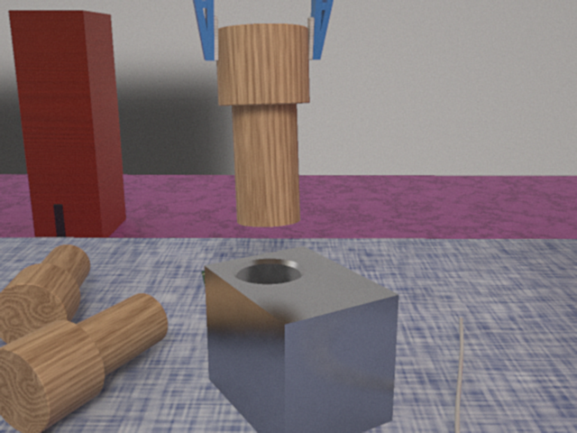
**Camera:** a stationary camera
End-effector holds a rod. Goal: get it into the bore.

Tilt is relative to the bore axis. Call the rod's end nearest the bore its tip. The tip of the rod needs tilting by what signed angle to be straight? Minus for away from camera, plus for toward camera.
-6°

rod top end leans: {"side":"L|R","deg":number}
{"side":"L","deg":2}

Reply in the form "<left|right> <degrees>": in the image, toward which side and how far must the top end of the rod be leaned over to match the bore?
right 2
